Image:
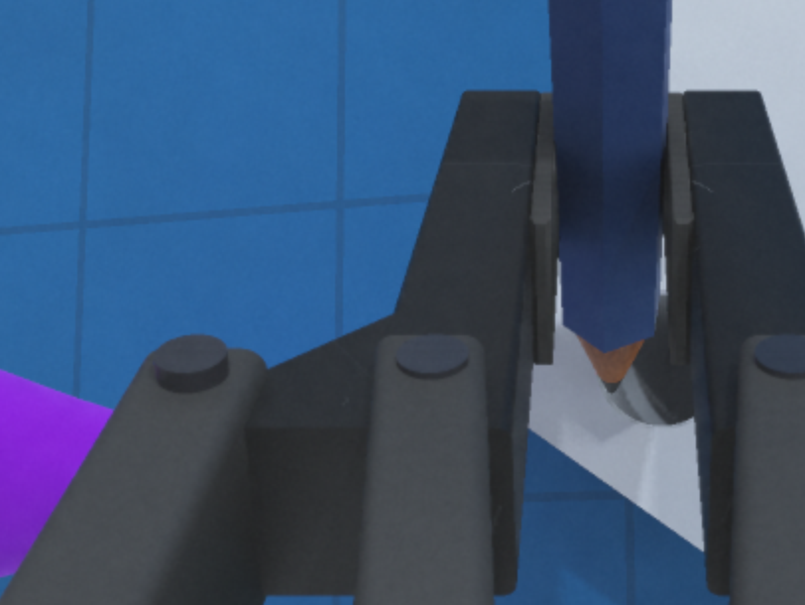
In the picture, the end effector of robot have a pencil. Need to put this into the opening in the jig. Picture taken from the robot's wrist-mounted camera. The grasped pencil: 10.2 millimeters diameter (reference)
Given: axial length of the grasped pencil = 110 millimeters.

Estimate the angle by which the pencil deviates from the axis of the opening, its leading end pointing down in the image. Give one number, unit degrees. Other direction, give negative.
28

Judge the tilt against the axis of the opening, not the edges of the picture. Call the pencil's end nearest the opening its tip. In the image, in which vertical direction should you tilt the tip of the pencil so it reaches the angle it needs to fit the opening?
Up

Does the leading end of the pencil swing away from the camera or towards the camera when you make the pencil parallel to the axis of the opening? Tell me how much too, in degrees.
Towards, 8°

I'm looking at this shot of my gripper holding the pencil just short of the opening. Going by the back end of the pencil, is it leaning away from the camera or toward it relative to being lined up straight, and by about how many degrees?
Toward the camera, 8°

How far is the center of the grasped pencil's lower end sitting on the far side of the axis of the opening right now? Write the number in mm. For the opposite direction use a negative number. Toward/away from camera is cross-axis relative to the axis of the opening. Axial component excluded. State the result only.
4.1

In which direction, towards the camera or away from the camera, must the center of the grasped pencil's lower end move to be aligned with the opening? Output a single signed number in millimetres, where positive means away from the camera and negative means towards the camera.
-4.1

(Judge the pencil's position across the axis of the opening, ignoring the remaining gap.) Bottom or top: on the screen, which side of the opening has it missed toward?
bottom

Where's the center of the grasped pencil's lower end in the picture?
(611, 388)

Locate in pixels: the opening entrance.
(661, 359)

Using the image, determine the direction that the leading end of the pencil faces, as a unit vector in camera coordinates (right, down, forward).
[0.00, 0.57, 0.82]

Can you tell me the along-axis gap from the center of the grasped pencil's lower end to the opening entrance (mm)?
0.4 mm

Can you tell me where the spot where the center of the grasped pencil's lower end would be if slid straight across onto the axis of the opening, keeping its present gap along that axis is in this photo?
(660, 358)

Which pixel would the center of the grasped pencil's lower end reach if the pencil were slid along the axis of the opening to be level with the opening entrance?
(612, 389)
